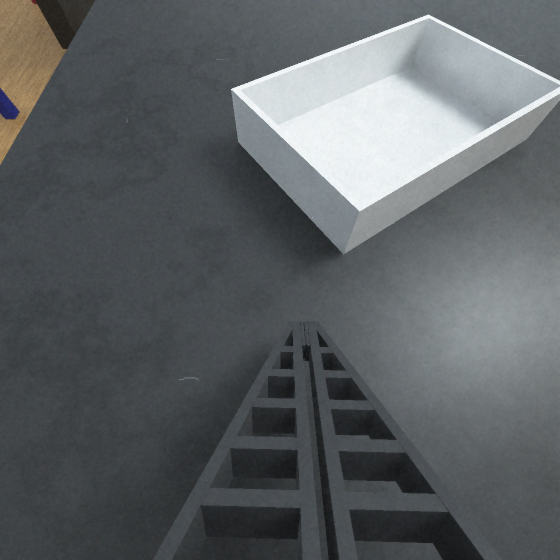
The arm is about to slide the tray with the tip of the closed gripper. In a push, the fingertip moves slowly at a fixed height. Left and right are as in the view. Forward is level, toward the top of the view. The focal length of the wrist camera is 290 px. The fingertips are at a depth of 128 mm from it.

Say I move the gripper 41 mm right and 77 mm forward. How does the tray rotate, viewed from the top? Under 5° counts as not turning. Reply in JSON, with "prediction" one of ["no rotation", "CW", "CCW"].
{"prediction": "no rotation"}

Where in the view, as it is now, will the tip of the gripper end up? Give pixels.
[370, 197]

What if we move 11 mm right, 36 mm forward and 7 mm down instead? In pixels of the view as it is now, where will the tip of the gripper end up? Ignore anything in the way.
[320, 265]
